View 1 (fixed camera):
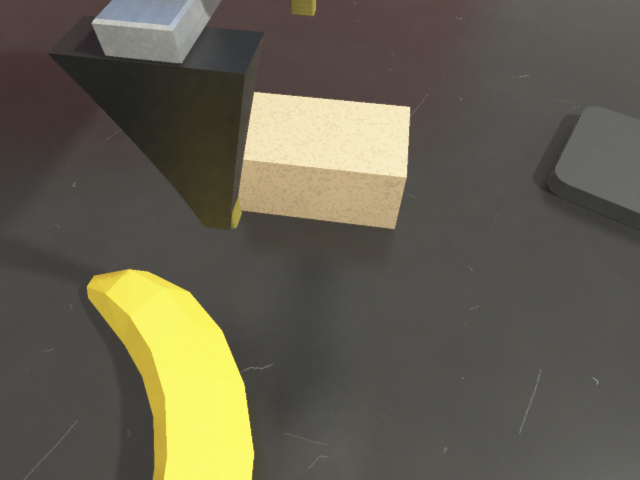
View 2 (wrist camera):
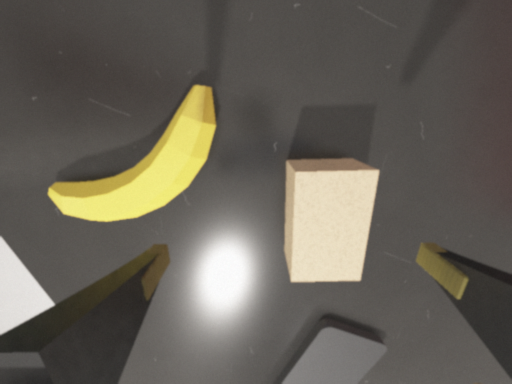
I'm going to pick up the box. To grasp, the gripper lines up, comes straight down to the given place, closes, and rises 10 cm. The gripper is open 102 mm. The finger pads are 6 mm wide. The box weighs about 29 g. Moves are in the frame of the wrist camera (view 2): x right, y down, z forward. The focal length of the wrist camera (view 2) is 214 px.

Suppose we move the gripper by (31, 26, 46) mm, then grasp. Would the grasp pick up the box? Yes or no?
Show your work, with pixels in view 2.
Open fingertips: (248, 273) and (410, 273)
Their height above the table: 38 mm
Way in: clear.
Between the pads: nothing. They close 4 mm short of it.
Answer: No

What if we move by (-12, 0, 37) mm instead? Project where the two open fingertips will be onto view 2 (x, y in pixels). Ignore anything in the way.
(174, 234) and (348, 234)

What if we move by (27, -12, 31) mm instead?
(240, 215) and (423, 214)
